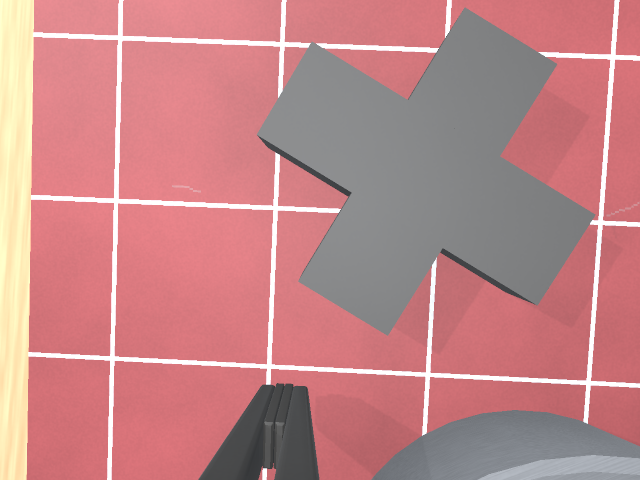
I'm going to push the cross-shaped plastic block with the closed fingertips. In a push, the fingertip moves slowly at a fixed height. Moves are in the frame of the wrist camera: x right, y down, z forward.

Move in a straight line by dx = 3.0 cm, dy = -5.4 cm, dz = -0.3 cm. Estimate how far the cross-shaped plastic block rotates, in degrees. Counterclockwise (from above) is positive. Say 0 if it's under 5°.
0

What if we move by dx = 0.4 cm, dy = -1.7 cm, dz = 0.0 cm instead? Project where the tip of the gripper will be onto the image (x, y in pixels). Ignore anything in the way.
[299, 335]
